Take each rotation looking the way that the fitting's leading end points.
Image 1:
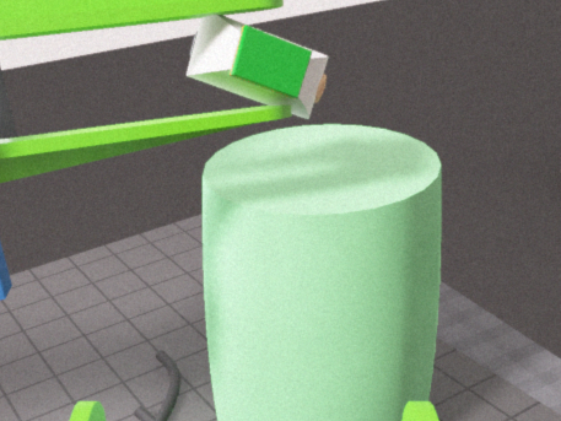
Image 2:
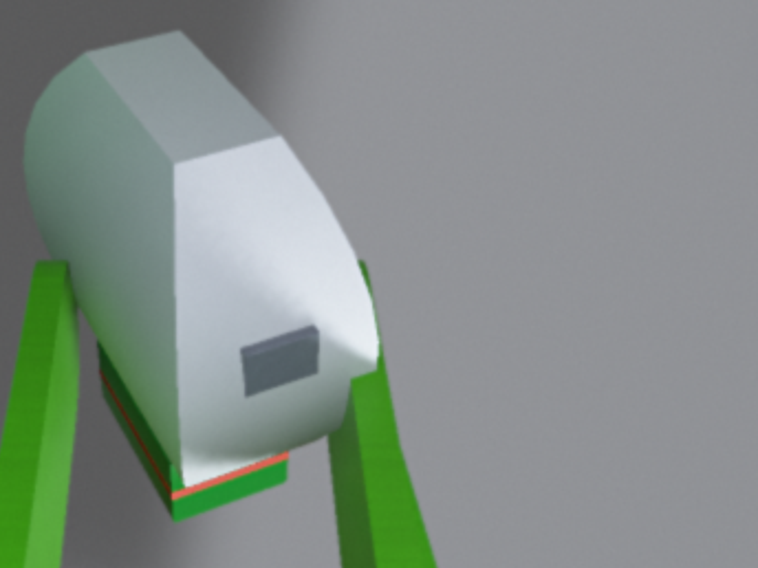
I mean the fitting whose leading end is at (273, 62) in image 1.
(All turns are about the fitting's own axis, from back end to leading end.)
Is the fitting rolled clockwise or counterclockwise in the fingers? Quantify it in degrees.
24° counterclockwise

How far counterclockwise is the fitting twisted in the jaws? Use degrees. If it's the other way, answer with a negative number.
24
